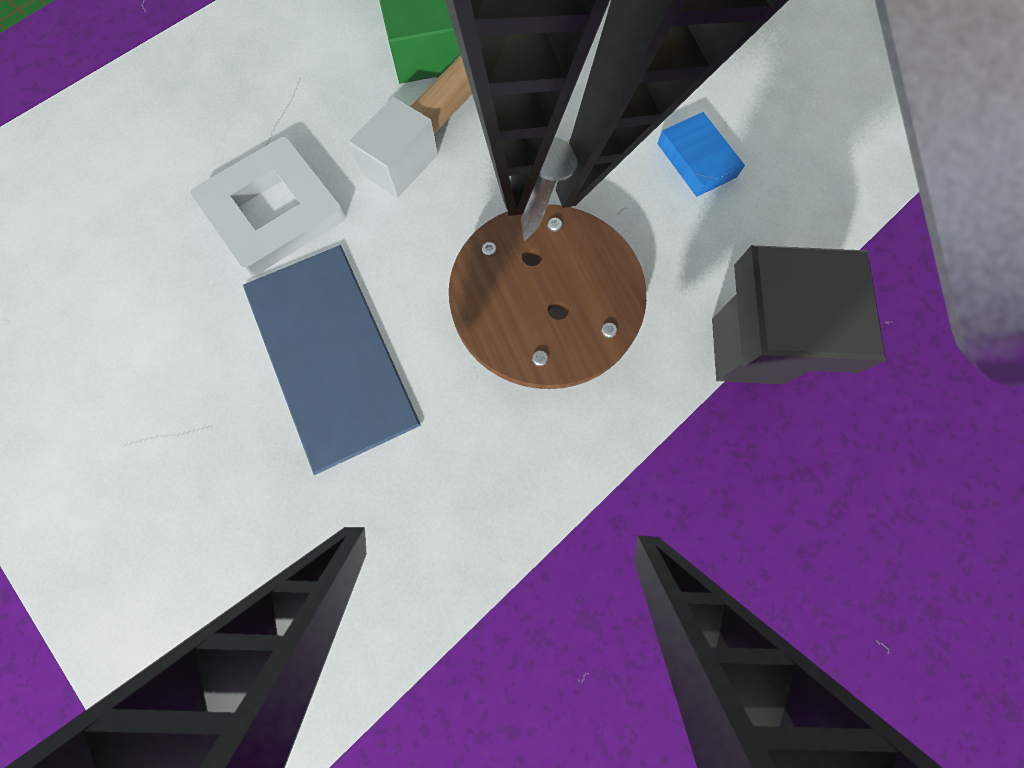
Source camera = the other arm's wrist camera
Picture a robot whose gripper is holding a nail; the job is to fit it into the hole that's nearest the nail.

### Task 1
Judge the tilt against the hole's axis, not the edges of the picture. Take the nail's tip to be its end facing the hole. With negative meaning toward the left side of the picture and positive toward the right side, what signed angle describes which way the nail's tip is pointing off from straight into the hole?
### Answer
-10°
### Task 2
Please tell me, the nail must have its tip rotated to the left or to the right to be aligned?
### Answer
To the right.
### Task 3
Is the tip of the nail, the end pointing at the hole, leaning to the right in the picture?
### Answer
No
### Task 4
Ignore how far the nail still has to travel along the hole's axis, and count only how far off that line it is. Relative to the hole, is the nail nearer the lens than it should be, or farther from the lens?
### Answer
Farther
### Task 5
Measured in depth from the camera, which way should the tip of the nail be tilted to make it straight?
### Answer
Away from the camera
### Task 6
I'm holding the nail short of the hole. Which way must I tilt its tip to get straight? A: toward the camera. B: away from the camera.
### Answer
B
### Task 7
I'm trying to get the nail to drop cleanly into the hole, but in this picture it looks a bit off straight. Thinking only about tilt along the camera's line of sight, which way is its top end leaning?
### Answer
Away from the camera
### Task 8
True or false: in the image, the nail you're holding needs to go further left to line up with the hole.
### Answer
False
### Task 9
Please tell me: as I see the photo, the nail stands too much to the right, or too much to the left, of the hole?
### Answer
Too much to the left
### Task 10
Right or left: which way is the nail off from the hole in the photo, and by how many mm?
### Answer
Left, 2.6 mm
